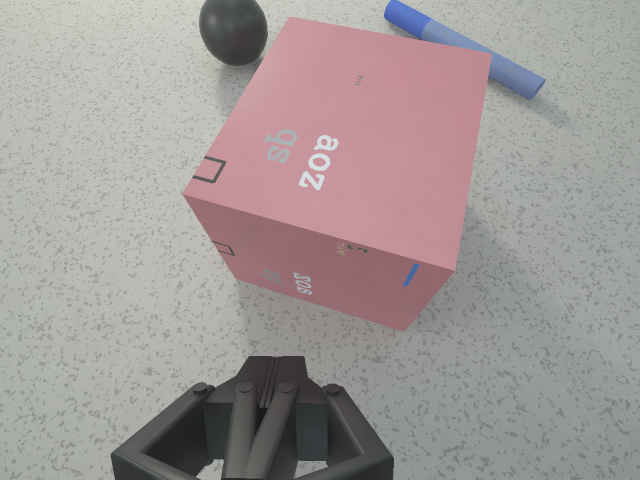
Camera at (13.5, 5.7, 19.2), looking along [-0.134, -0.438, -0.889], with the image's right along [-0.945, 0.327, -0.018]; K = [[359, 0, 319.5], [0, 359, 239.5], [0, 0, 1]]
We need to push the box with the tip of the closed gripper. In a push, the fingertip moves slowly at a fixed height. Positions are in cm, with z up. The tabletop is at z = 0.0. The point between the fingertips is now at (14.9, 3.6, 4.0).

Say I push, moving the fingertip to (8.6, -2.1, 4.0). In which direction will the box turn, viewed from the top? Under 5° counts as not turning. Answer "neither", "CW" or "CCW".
CCW
